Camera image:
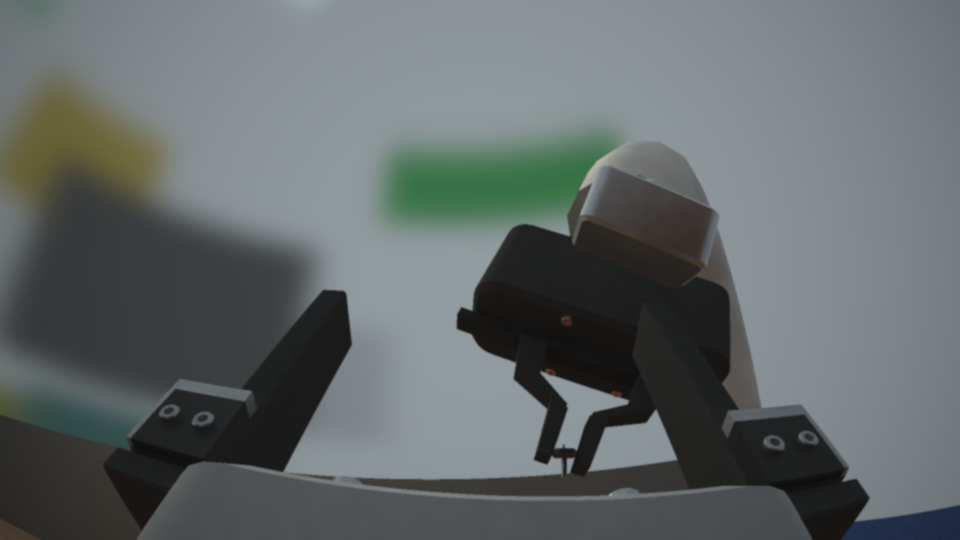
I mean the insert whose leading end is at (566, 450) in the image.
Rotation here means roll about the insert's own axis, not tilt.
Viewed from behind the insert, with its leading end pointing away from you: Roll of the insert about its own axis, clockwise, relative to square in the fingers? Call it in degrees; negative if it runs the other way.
19

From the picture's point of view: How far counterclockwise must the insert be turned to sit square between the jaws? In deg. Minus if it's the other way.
-19

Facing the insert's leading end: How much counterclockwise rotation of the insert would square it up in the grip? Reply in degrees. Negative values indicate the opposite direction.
-19

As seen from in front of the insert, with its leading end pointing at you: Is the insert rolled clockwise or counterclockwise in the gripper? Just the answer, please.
counterclockwise
